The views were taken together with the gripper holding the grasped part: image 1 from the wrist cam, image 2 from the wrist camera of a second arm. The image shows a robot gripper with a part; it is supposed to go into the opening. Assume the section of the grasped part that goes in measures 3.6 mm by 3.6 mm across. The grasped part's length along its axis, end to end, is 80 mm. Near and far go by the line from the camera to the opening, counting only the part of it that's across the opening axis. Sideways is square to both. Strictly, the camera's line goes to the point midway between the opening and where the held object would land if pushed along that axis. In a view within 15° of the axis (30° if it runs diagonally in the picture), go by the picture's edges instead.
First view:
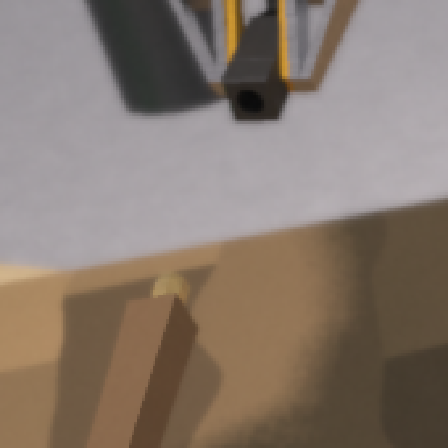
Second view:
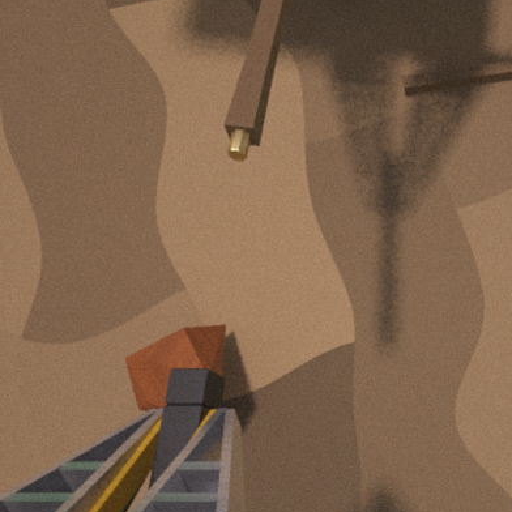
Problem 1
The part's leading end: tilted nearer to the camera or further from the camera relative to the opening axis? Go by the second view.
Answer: Nearer
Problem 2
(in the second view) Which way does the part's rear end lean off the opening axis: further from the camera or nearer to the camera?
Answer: Further
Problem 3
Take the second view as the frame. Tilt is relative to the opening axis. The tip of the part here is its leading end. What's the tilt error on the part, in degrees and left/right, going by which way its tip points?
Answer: 3° left
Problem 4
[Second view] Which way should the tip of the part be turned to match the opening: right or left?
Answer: Right
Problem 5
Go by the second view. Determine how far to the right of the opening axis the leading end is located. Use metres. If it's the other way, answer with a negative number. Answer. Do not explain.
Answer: 0.0000
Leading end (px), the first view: x=173, y=283
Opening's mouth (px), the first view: x=250, y=101
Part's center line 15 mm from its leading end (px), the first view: x=147, y=368
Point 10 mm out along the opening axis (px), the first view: x=236, y=133
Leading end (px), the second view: x=236, y=155
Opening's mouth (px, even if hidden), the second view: x=199, y=372
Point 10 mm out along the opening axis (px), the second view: x=207, y=323
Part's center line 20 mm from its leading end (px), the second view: x=254, y=88
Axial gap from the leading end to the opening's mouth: 0.0486 m
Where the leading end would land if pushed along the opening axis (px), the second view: x=199, y=372
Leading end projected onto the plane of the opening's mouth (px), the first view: x=250, y=102
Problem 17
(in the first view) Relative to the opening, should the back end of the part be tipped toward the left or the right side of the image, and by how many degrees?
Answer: Toward the left side, 4 degrees
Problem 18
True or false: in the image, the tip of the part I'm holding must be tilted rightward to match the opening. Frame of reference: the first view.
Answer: True
